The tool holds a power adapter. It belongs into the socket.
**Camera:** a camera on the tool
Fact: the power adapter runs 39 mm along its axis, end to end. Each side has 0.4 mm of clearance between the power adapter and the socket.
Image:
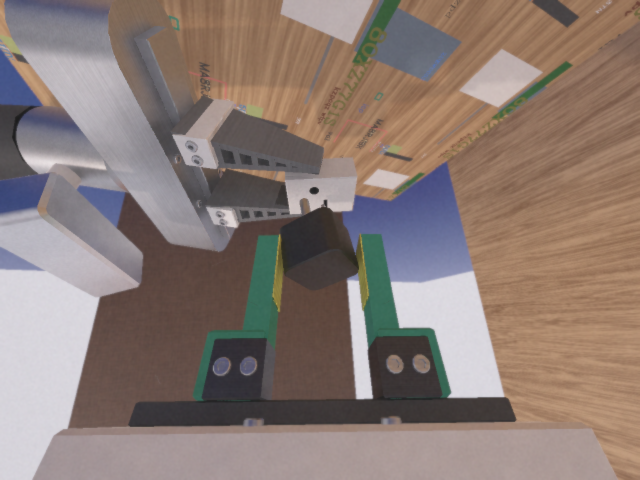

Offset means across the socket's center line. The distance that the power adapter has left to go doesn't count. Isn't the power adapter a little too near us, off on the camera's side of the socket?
Yes

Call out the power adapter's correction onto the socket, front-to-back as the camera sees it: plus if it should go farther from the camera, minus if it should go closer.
+7.0 mm

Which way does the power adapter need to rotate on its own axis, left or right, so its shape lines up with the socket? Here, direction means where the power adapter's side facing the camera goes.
Right

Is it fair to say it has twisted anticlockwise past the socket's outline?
Yes

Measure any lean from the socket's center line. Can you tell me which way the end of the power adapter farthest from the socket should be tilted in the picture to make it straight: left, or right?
Left

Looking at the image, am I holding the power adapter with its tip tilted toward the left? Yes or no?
Yes

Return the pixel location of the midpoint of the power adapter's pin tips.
(309, 207)

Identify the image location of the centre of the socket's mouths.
(314, 198)

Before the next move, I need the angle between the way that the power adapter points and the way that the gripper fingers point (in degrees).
10

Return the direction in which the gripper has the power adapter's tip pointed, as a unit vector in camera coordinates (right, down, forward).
[-0.18, -0.80, 0.57]

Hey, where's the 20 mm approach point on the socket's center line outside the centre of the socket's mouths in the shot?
(316, 225)

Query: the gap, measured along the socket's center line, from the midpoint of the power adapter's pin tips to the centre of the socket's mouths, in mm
13.2

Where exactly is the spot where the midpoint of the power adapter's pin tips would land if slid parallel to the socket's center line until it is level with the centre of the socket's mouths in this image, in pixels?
(308, 189)
